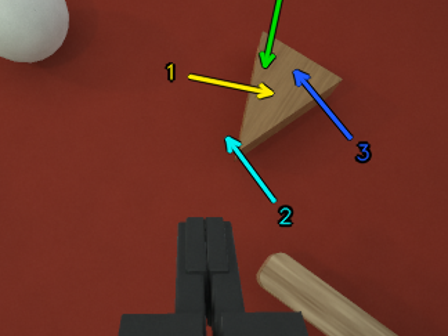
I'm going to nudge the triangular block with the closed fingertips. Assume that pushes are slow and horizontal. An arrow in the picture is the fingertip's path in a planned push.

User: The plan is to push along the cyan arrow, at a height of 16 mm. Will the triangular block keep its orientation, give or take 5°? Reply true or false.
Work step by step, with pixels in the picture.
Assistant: The push goes from (273, 200) to (227, 138).
In the picture, it goes mostly up.
The center of mass is at (277, 94).
The push's line passes left of the center of mass.
Pushing up, left of the center of mass, turns it clockwise.
Answer: false
